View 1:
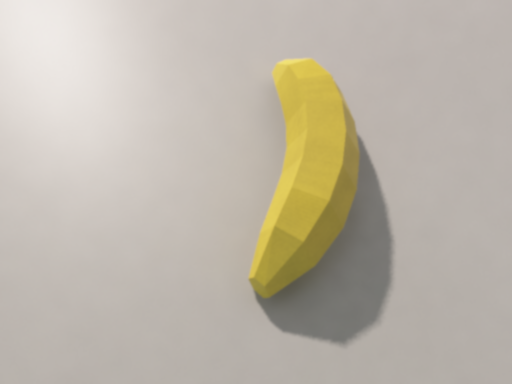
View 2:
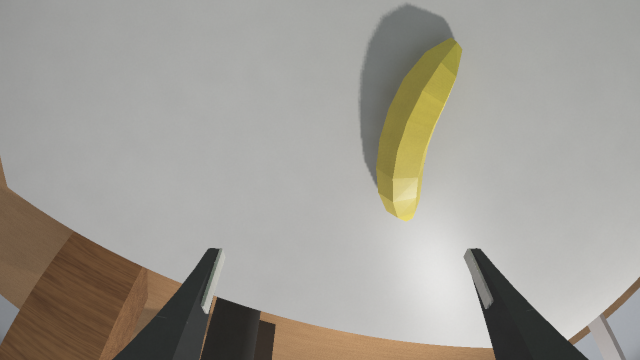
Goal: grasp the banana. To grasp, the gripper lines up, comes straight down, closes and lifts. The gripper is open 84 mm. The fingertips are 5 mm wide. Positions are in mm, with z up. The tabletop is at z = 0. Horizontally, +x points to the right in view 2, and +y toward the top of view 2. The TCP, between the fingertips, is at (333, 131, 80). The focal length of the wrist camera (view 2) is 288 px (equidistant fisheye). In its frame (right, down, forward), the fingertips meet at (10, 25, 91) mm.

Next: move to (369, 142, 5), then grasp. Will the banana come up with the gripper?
Yes.

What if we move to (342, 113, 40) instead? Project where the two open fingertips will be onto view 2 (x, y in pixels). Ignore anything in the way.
(272, 218) and (442, 218)

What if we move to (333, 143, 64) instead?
(228, 197) and (460, 199)
